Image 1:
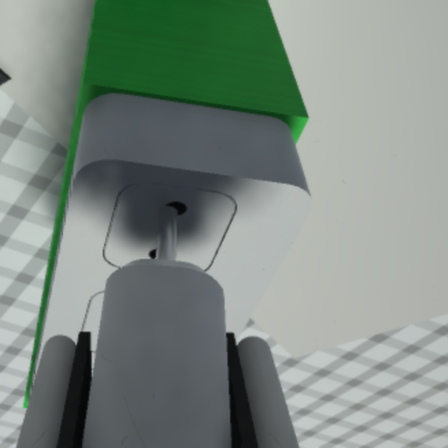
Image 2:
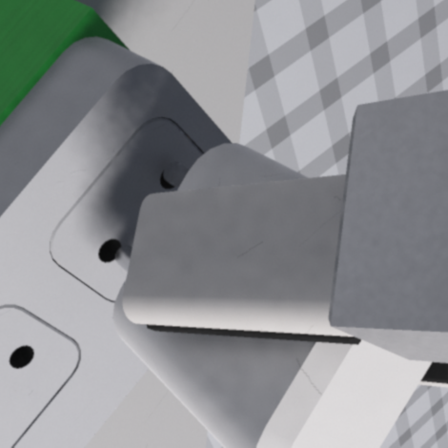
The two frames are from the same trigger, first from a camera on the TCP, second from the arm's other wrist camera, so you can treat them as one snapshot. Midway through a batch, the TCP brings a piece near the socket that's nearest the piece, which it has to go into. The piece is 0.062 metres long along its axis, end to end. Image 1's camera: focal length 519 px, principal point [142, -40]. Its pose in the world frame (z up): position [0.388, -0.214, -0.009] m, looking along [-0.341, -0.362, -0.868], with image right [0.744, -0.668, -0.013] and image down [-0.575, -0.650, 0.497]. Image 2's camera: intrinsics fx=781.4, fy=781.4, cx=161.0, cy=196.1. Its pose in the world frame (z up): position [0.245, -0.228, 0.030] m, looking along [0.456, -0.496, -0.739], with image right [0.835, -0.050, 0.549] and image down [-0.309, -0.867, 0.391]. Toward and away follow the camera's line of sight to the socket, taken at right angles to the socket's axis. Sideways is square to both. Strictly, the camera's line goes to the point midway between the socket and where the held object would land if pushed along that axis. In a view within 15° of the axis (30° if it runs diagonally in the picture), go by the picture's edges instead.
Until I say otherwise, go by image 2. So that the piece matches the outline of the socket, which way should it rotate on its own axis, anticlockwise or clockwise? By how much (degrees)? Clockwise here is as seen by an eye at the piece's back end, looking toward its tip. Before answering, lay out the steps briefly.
Across its tip, its midline runs from [118, 263] to [177, 162]
Matched to the socket, that would run from [110, 258] to [184, 167]
So it's rolled about 12° anticlockwise
So: clockwise, 12°

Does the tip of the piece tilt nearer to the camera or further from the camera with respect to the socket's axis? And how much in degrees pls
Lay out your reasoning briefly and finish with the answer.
Tip at [147, 212]
50 mm back along its center line: [315, 337]
If it were straight, that would be at [326, 348]
The difference has a component of 14.2 px nearer to the camera
At about 3.73 px/mm, that's 14.2 / 3.73 = 3.8 mm
Its back end leans asin(3.8 / 50) = 4° that way, so its tip points further from the camera
So: further, 4°

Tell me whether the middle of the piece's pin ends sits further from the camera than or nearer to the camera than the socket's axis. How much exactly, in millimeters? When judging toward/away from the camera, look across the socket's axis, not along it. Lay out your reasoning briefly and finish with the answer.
Image 2: tip at [147, 212], socket at [140, 213]
Image 1: tip at [168, 235], socket at [167, 232]
Let g be the gap along the axis, d the offset away from image 2's camera, and s the offset downward in image 2
s ≈ -1.0 mm
In image 2 it looks 1.0 mm out along the axis: 0.67 g + 0.74 d = 1.0
In image 1 it looks 0.2 mm across the axis (right is positive): 0.98 d - 0.18 s = 0.2
Solving: g = 1.5 mm, d = 0.0 mm
So: 0.0 mm

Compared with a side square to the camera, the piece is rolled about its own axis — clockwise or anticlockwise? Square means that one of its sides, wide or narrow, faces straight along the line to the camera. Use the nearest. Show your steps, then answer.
Across its tip, its midline runs from [118, 263] to [177, 162]
Square to the camera, that would run from [112, 260] to [182, 165]
So it's rolled about 8° anticlockwise
So: anticlockwise

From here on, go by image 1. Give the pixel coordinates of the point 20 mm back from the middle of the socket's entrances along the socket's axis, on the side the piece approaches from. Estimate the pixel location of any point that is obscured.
[169, 322]

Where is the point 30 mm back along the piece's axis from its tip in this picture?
[161, 383]

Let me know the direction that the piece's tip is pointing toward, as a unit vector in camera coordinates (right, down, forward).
[0.09, -0.48, 0.87]

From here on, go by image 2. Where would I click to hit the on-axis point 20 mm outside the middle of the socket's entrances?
[199, 259]

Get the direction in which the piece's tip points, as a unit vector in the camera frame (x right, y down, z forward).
[-0.51, -0.35, 0.79]

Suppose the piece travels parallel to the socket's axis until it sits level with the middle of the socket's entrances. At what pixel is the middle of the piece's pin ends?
[143, 210]

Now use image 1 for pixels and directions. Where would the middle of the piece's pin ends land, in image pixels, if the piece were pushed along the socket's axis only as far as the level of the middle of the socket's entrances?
[167, 230]
